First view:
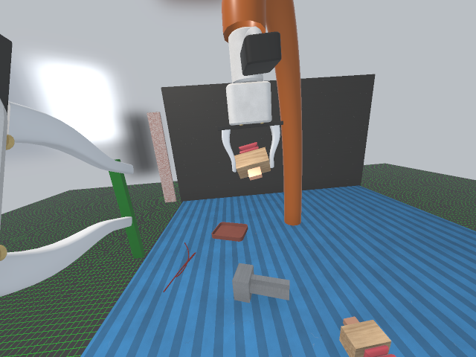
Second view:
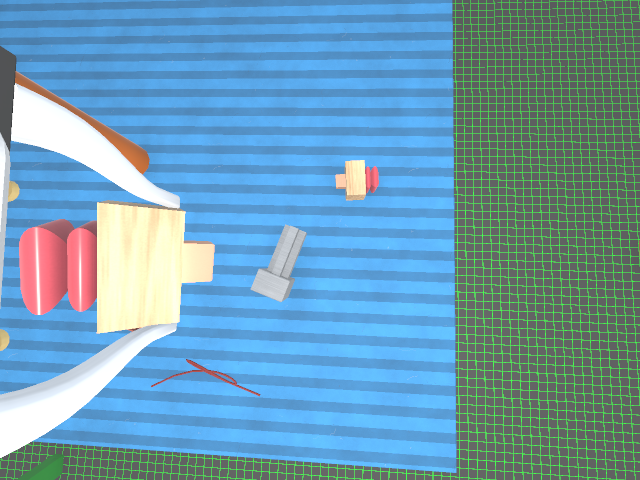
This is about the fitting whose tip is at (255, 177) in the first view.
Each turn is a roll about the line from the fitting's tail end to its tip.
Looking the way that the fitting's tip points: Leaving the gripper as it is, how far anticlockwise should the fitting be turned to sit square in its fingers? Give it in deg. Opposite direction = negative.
14.1
